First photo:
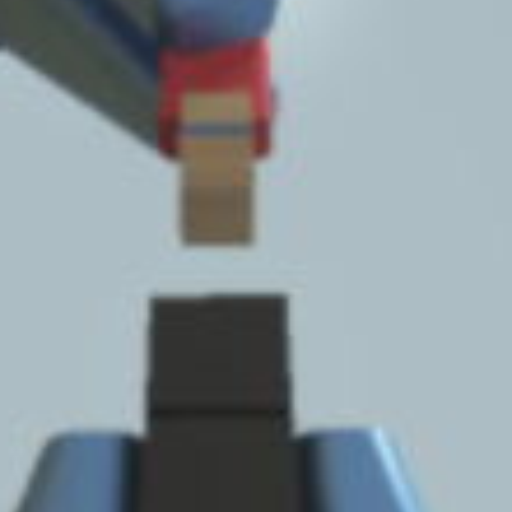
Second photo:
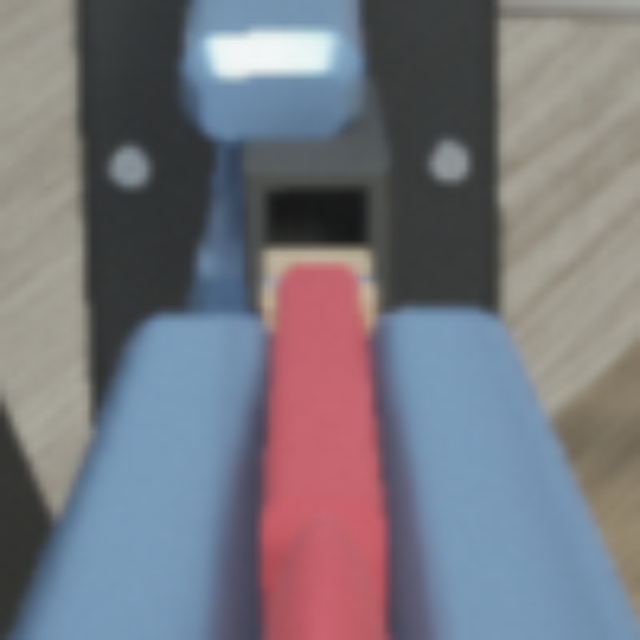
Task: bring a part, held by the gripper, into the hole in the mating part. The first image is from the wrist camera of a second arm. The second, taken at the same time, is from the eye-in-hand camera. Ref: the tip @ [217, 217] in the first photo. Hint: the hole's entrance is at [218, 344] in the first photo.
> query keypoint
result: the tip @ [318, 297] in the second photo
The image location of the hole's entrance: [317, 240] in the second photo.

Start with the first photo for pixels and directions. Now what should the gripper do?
It's lined up and straight, so push it straight in.
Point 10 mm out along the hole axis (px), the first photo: [217, 272]
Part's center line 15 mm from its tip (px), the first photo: [216, 128]
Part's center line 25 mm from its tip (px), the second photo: [320, 400]
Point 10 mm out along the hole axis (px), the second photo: [318, 270]
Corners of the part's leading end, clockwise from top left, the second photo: [266, 249], [368, 247], [369, 345], [269, 347]
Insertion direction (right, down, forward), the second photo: [0.00, -0.20, 0.98]
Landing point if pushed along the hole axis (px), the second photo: [317, 240]
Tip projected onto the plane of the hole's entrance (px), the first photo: [218, 344]
